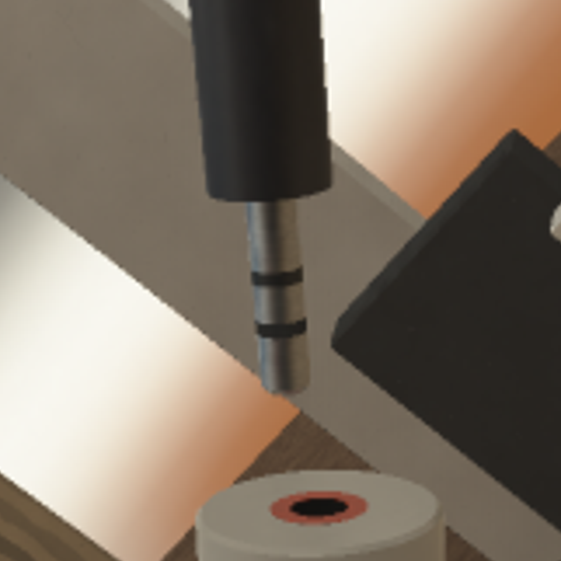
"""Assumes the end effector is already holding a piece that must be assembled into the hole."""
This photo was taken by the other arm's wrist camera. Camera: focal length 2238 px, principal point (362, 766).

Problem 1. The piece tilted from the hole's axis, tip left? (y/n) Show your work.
Tip at (286, 390)
20 mm back along its center line: (262, 95)
If it were straight, that would be at (272, 94)
The difference has a component of 10.4 px left
At about 15.25 px/mm, that's 10.4 / 15.25 = 0.7 mm
Its back end leans asin(0.7 / 20) = 2° that way, so its tip points right
Answer: no
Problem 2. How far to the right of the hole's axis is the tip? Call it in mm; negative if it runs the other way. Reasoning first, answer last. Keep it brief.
Tip at (286, 390), hole at (318, 507)
Gap along the axis ≈ 8.4 mm
Pushed straight in, it lands at (292, 506)
Its miss has a component of 26.8 px left
Scale that way ≈ 14.07 px/mm
Offset = 26.8 / 14.07 = 1.9 mm
Answer: -1.9
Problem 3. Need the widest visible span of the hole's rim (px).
58 px
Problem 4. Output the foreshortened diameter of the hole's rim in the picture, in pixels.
19 px
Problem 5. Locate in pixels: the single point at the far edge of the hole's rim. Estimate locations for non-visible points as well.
(318, 498)
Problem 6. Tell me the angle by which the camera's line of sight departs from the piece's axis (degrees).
73°
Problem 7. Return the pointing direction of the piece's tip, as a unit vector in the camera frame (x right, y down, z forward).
[0.06, 0.89, 0.45]
